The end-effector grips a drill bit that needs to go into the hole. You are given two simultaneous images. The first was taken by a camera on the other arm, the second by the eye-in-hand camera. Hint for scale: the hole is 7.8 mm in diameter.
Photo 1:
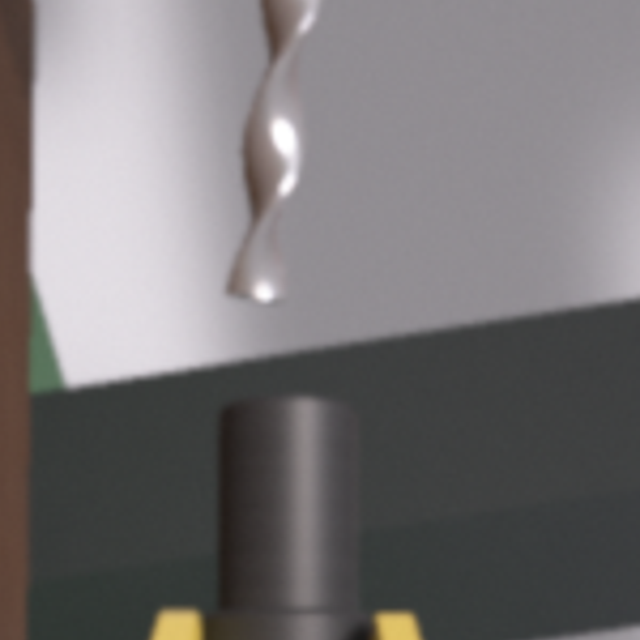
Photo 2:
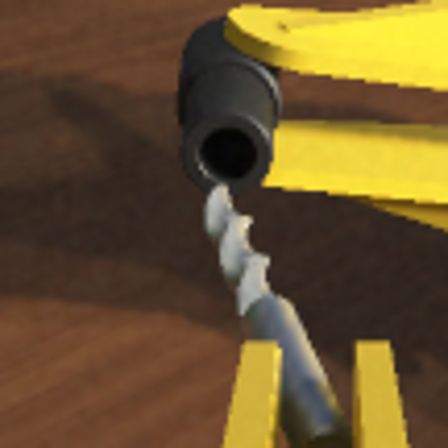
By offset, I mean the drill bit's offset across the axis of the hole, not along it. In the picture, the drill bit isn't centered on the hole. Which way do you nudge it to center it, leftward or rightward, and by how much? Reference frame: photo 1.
Rightward, 3 mm

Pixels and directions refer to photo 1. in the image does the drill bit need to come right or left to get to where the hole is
right

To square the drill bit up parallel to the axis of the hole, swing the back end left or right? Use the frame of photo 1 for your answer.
left

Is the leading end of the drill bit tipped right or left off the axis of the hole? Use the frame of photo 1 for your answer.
left

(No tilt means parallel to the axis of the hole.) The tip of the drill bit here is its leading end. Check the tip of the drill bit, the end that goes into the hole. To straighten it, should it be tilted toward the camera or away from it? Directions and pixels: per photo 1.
Toward the camera
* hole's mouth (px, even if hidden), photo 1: (286, 409)
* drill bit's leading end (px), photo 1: (255, 298)
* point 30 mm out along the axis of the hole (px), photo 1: (287, 93)
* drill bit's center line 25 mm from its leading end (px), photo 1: (287, 26)
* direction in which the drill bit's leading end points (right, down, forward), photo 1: [-0.12, 0.99, 0.06]
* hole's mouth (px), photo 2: (227, 155)
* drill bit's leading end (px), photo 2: (219, 204)
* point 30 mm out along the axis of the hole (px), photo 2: (224, 246)
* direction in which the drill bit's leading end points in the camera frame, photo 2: [-0.17, -0.40, 0.90]
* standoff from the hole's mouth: 11 mm
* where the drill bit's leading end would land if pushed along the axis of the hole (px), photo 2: (220, 174)
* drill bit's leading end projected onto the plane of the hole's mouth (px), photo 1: (255, 409)

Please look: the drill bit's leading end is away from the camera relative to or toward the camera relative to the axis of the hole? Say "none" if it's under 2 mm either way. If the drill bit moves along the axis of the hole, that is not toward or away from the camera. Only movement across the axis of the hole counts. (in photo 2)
away
